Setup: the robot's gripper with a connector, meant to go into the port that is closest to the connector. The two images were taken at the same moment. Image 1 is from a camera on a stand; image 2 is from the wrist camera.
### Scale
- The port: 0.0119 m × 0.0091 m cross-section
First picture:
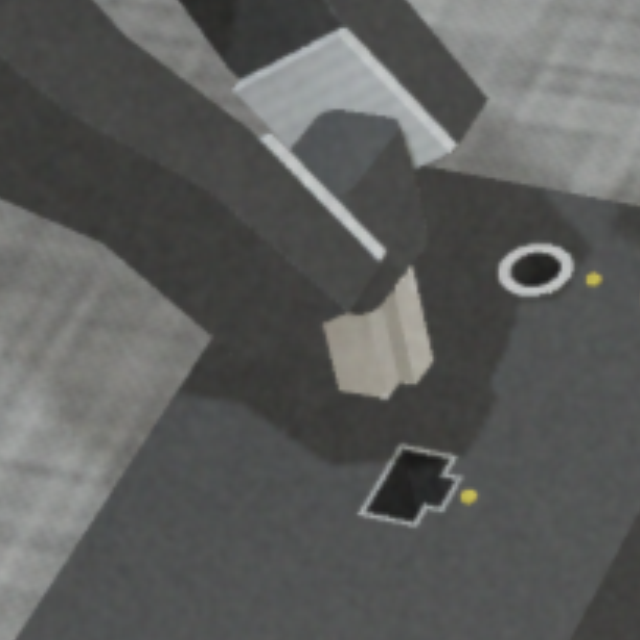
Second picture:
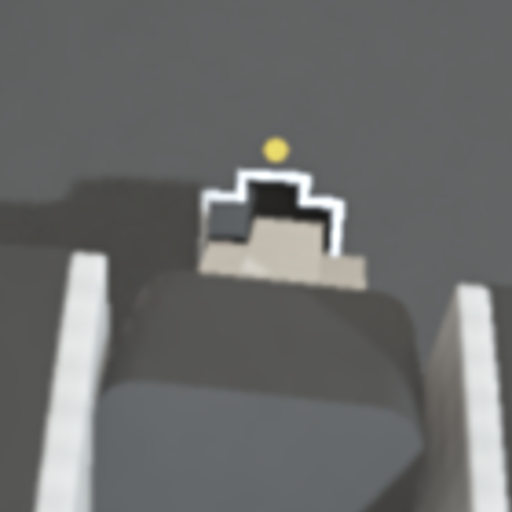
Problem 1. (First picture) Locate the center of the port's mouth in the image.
[408, 485]

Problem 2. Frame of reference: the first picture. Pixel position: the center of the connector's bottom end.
[384, 367]

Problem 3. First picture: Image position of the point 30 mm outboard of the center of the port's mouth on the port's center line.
[367, 316]

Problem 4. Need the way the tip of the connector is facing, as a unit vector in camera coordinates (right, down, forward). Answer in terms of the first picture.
[0.06, 0.75, 0.66]

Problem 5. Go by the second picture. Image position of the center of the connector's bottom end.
[282, 290]

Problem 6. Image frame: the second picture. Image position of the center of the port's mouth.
[269, 237]

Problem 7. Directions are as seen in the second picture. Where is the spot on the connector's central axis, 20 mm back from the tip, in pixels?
[266, 393]

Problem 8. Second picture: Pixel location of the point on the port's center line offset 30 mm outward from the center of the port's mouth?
[286, 332]

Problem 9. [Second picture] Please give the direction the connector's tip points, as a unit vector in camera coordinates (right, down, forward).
[0.13, -0.49, 0.86]

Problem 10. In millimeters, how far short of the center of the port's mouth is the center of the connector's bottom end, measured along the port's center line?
21.5 mm

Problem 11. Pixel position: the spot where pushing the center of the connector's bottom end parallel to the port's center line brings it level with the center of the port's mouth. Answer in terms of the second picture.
[271, 230]

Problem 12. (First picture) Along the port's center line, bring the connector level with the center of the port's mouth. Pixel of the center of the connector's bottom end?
[413, 487]

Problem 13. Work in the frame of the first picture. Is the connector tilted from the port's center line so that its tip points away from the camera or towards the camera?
Towards

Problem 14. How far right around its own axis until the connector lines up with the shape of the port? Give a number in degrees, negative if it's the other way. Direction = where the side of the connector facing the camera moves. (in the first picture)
1
